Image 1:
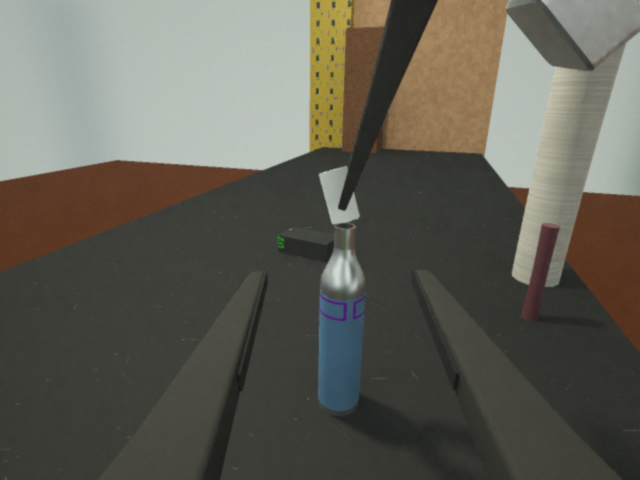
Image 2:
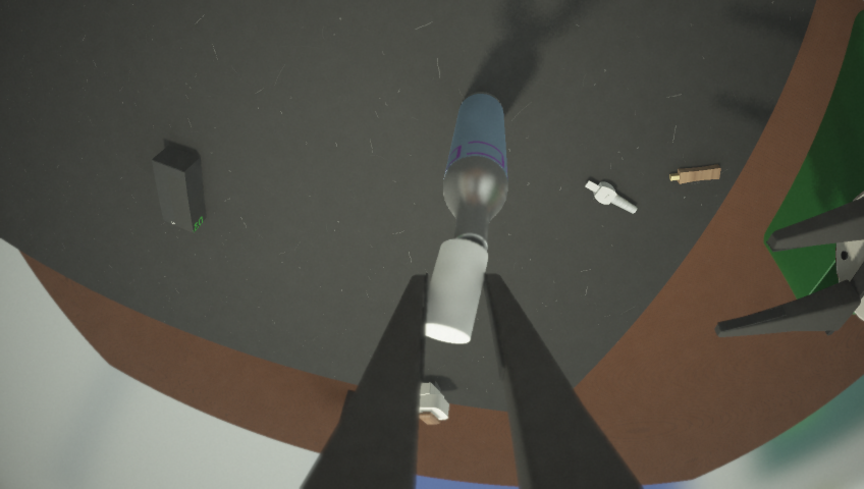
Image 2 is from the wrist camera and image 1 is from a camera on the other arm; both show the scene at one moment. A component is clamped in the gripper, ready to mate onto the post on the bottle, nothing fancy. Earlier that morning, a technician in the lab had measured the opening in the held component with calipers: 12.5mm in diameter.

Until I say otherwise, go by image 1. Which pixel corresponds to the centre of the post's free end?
(345, 225)

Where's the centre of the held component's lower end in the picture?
(345, 220)

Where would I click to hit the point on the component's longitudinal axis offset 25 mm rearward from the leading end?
(334, 174)

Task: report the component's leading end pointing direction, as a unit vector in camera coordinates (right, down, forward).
[0.26, 0.95, 0.17]

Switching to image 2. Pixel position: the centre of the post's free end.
(470, 247)

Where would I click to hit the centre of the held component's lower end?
(464, 251)

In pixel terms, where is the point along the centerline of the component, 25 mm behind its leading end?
(445, 326)

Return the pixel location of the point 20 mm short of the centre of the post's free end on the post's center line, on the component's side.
(465, 295)

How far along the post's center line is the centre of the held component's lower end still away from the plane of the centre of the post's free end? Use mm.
2.5 mm

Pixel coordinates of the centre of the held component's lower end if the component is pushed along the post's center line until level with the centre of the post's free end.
(465, 246)

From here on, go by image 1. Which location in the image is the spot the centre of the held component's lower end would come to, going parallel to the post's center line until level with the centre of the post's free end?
(345, 224)

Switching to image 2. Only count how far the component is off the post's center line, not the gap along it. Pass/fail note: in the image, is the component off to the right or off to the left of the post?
Off to the left

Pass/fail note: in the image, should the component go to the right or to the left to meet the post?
To the right

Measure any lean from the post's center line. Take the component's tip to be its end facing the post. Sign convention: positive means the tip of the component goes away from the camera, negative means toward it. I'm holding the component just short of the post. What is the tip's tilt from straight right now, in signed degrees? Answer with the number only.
-17

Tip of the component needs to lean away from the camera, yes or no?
Yes

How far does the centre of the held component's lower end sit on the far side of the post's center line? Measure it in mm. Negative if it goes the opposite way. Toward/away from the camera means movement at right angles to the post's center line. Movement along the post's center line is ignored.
-0.2

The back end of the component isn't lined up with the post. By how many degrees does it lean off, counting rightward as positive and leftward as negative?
-7°

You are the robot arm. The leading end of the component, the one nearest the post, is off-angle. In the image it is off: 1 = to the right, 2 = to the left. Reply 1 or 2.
1
